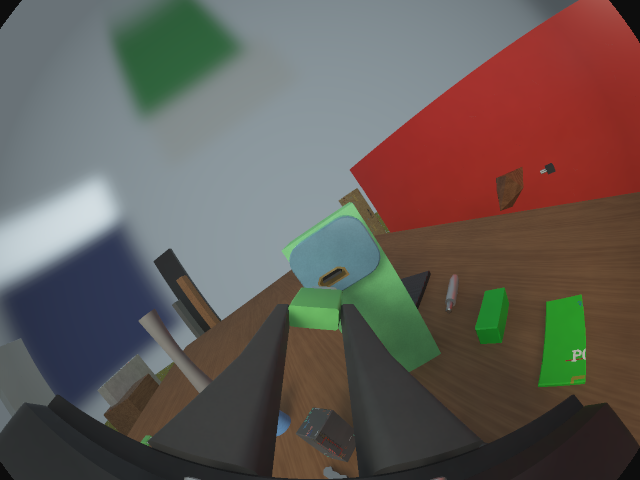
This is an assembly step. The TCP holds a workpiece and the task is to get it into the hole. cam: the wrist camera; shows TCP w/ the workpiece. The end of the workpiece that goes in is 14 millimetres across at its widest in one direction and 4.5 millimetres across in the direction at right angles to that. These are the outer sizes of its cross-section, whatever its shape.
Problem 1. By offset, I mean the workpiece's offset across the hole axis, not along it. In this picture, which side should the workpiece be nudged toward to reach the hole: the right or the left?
It should be nudged toward the right.
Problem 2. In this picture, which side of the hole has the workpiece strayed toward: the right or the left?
It has strayed toward the left.
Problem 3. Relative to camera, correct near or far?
Near
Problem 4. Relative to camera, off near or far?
Far
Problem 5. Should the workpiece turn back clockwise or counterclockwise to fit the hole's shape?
counterclockwise
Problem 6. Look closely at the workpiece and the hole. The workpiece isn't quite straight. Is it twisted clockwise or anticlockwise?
clockwise
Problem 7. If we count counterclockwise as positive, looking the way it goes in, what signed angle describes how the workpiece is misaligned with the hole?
-35°
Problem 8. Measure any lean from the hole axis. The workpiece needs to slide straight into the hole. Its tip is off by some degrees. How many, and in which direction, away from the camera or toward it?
3 degrees, away from the camera.
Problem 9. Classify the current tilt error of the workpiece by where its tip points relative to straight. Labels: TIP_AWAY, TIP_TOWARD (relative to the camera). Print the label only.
TIP_AWAY
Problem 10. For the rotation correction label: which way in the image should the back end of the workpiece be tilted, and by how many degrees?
Right, 5°
